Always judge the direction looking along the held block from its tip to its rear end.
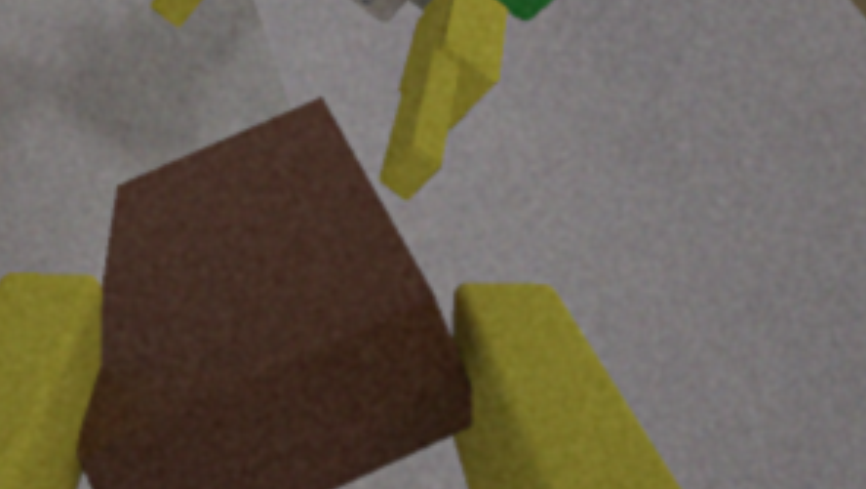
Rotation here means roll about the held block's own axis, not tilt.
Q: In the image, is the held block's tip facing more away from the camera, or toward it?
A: away
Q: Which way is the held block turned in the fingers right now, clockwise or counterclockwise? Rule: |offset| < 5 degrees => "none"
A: clockwise
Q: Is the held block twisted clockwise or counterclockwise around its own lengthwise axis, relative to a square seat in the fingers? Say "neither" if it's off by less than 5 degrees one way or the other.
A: clockwise
